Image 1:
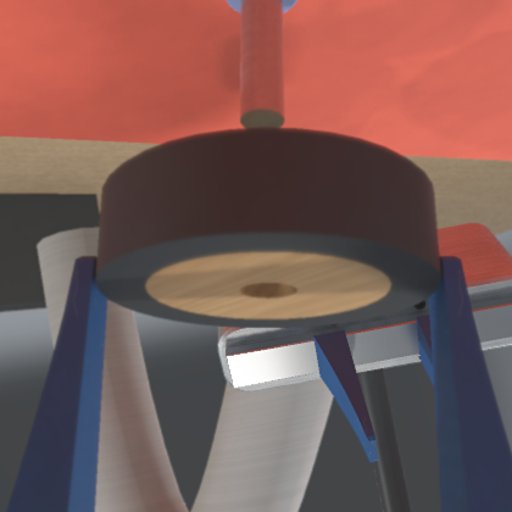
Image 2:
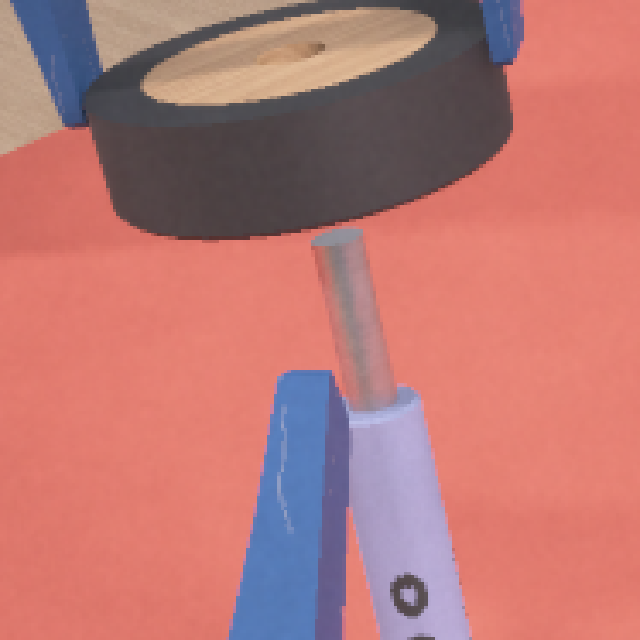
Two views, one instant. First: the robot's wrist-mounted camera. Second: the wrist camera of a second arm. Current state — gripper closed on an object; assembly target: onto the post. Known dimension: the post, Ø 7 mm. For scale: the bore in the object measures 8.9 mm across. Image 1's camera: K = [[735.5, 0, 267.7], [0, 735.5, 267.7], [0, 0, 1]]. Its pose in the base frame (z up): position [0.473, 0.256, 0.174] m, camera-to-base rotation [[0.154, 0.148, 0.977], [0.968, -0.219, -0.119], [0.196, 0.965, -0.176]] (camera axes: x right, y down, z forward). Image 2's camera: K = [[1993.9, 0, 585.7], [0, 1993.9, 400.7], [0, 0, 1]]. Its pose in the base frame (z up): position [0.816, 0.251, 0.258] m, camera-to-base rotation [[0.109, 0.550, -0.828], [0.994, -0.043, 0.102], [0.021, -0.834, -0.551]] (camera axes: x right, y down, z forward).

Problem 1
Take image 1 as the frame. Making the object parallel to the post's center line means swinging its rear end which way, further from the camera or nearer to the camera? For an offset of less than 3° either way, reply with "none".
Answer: none

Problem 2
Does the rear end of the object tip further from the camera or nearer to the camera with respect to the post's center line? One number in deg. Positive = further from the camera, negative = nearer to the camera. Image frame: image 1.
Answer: 2

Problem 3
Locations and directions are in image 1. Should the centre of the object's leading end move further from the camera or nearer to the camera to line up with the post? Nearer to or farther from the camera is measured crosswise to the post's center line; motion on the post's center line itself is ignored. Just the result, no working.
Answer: Nearer

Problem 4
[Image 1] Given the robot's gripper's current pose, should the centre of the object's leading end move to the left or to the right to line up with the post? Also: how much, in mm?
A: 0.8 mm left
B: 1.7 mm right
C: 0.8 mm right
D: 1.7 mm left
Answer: A

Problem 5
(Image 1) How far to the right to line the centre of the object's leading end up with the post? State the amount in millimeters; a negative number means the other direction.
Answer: -0.8

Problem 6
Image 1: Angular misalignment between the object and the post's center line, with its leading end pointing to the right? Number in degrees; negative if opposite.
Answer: 0
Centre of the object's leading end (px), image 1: (267, 203)
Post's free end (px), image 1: (262, 120)
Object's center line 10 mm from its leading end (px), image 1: (268, 263)
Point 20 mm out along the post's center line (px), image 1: (262, 238)
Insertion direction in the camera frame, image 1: [-0.01, -0.94, 0.33]
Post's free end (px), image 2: (336, 237)
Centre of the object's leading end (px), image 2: (315, 163)
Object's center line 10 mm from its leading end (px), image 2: (297, 88)
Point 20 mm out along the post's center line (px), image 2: (304, 90)
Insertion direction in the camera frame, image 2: [0.16, 0.90, 0.40]
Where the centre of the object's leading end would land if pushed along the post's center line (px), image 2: (334, 249)
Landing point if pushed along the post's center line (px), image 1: (267, 137)

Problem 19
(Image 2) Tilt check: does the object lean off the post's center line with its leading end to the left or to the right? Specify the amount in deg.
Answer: Right, 1°
